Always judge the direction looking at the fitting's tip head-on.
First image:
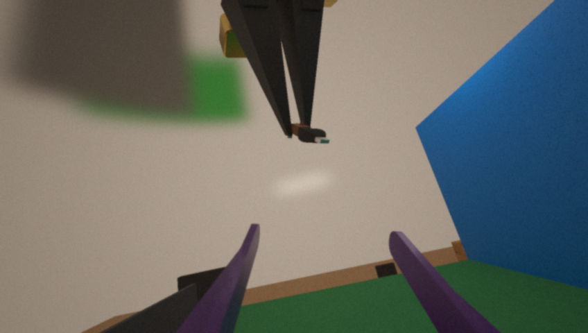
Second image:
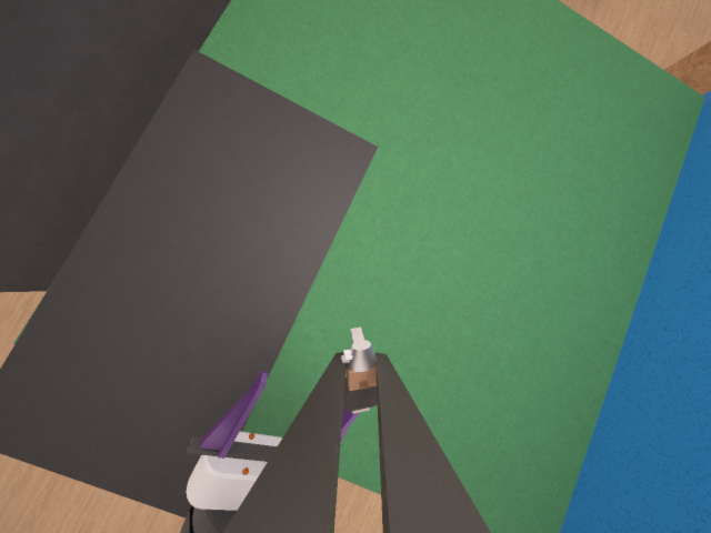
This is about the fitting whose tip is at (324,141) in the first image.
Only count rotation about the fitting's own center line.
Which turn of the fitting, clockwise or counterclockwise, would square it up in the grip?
Counterclockwise
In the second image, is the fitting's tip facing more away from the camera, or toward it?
Away
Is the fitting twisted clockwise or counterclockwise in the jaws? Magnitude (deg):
Clockwise, 13 degrees
